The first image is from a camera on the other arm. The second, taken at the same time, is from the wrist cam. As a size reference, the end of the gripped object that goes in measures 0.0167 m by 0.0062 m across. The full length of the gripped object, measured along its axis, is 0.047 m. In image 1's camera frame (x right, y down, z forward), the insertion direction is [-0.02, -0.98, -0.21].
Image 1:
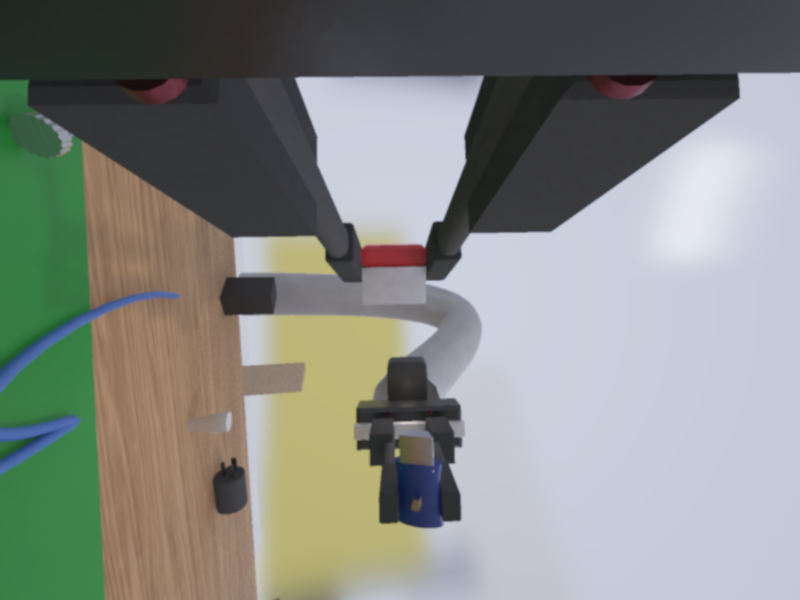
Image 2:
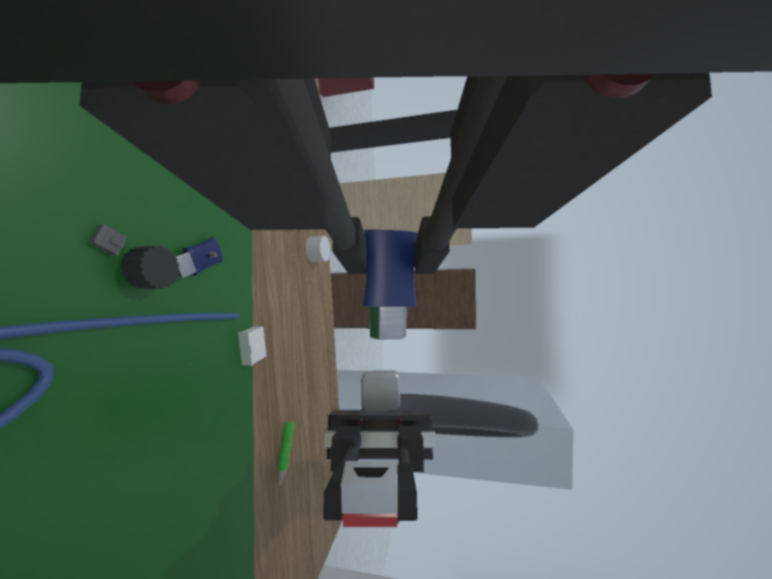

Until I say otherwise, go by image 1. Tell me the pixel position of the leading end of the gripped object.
[416, 433]
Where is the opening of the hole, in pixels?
[394, 300]
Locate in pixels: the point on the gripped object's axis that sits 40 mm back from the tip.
[419, 509]
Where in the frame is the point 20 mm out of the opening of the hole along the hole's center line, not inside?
[395, 344]
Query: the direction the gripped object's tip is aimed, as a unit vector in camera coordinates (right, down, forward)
[-0.04, -0.99, -0.11]
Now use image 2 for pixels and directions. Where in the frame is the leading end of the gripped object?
[389, 338]
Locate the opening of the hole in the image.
[370, 472]
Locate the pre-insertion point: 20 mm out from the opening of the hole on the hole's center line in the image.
[369, 433]
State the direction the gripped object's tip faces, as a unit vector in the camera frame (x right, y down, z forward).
[-0.02, 1.00, 0.04]
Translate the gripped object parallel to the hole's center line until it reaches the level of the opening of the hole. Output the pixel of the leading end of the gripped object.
[390, 477]
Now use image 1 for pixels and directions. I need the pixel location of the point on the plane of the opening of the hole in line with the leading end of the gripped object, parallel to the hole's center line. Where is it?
[415, 298]
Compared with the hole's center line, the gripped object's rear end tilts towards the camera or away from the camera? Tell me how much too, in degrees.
Towards, 6°
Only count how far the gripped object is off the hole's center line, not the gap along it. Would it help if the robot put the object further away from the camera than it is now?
No
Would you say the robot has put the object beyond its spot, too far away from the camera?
Yes
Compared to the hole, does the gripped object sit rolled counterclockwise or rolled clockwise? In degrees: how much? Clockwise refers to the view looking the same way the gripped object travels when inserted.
Counterclockwise, 14°
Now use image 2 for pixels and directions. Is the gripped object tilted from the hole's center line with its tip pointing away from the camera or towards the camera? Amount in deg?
Towards, 6°
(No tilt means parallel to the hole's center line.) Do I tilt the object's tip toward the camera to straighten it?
No.
